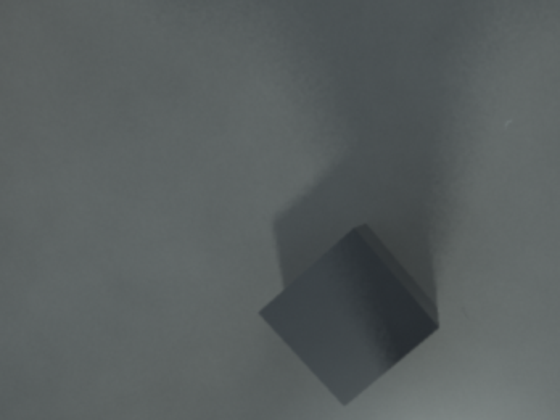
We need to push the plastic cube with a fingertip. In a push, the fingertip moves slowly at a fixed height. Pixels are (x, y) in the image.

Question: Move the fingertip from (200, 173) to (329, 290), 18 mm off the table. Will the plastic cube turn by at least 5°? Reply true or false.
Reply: false
